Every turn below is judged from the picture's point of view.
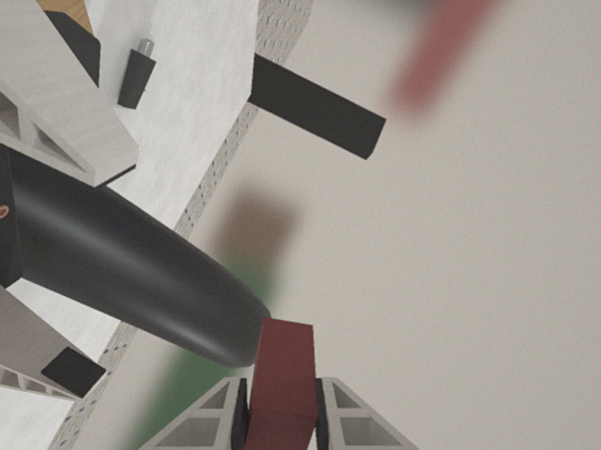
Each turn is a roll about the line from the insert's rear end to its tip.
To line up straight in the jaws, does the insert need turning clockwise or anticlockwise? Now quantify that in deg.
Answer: 10° anticlockwise
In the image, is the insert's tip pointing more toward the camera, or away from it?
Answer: away
